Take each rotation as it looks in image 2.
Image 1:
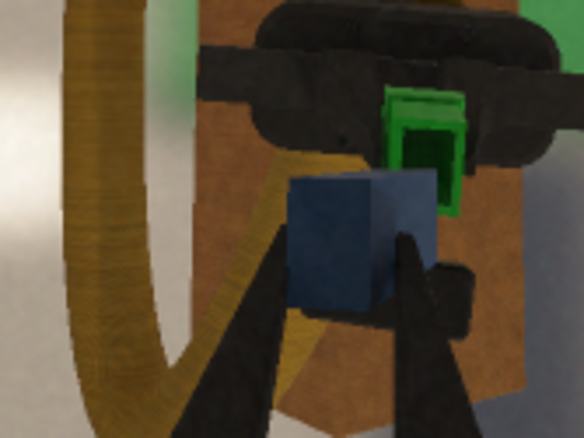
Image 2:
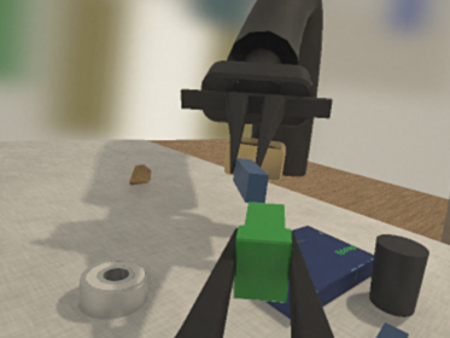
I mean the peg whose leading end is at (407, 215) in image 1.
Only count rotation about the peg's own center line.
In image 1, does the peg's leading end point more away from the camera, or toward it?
Away
